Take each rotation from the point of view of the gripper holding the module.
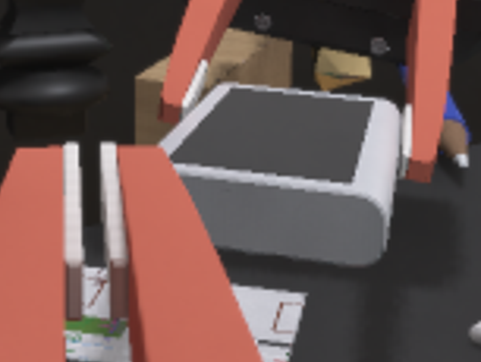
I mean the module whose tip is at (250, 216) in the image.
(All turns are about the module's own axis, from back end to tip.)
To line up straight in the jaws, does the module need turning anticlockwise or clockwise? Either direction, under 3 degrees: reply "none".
anticlockwise

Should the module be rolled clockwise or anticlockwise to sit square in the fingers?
anticlockwise

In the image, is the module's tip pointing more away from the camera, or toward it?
toward
